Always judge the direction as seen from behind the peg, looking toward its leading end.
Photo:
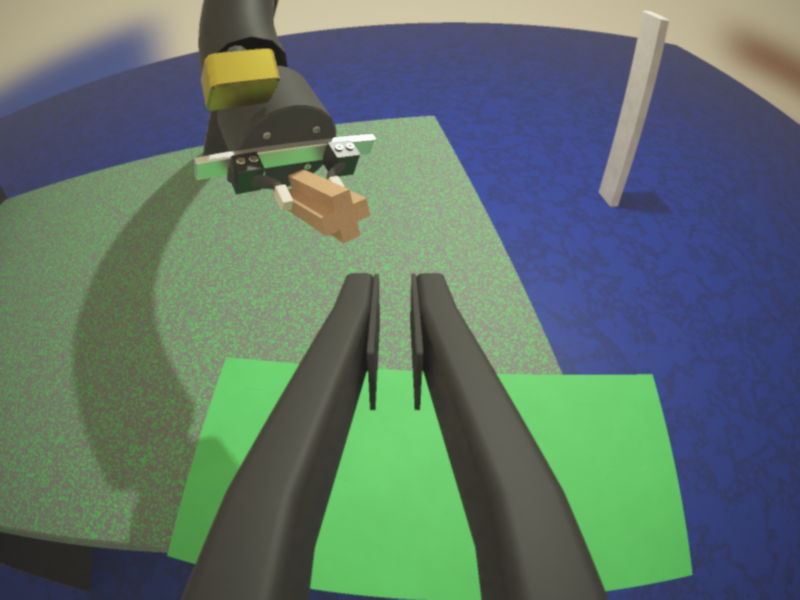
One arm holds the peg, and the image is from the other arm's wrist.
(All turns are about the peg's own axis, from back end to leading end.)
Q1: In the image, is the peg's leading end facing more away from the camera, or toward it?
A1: Toward
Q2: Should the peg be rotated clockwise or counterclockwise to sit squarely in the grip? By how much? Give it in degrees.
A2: 13° counterclockwise
